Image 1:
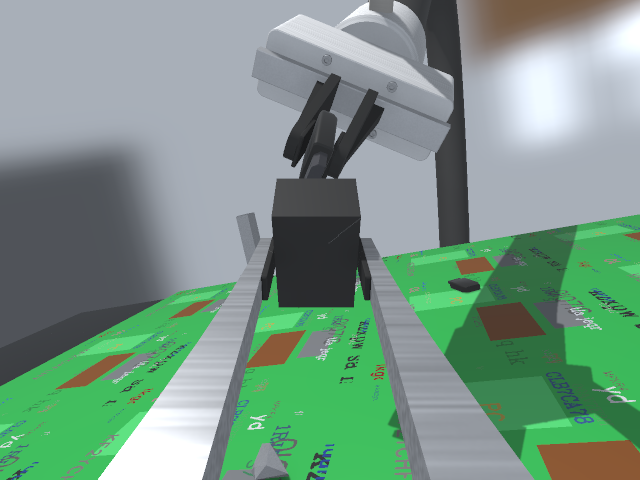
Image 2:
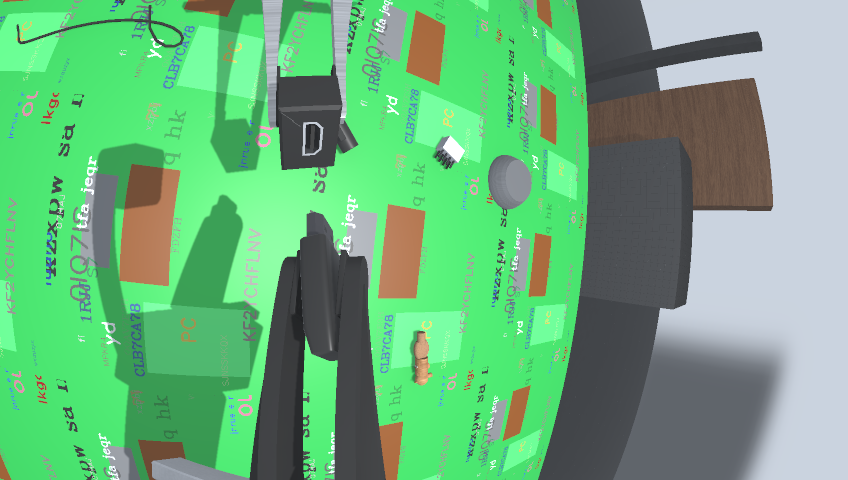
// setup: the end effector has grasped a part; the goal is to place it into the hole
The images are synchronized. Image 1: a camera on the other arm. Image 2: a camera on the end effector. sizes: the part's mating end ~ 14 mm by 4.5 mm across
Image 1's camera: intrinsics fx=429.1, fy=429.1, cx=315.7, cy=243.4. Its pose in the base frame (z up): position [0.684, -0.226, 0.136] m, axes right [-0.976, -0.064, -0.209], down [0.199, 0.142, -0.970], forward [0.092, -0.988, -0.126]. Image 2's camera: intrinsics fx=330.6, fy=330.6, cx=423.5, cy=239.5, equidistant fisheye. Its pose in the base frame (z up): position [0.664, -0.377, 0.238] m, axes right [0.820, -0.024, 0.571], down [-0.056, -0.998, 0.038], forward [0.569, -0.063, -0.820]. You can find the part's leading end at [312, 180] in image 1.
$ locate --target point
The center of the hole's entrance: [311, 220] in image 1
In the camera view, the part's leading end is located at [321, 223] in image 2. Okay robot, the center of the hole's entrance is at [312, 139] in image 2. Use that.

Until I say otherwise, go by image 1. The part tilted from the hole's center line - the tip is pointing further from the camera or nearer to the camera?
further
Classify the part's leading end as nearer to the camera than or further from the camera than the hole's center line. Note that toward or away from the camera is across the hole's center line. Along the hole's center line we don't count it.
further
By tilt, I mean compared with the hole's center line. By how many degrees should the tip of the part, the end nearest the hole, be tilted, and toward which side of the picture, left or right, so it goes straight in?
5° to the right
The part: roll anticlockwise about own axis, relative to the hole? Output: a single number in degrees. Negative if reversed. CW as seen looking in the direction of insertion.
21
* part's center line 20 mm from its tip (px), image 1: [317, 152]
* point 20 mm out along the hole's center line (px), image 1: [312, 183]
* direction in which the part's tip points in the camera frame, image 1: [-0.10, 0.66, -0.75]
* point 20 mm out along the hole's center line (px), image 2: [317, 184]
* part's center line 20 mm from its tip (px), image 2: [324, 283]
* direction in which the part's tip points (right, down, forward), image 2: [-0.19, -0.86, 0.47]
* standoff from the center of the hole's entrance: 31 mm
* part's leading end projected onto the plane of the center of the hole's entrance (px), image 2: [312, 149]
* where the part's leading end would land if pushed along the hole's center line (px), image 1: [311, 235]
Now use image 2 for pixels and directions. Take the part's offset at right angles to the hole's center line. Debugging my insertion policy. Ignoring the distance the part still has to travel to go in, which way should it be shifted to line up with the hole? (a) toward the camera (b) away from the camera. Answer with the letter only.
a
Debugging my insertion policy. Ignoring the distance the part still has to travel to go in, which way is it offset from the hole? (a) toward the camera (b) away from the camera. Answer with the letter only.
b
